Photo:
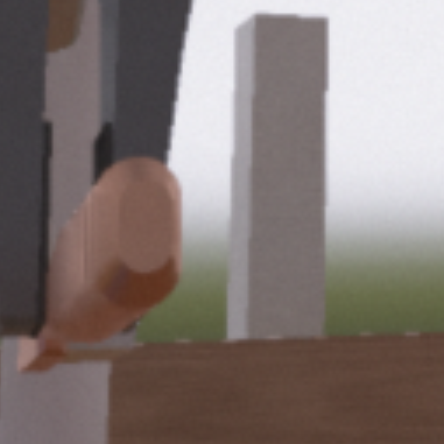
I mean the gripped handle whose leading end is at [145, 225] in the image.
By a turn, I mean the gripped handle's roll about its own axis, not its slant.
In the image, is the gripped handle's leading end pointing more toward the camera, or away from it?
Toward
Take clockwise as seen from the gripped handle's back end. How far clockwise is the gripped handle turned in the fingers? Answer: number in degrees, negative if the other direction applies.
0
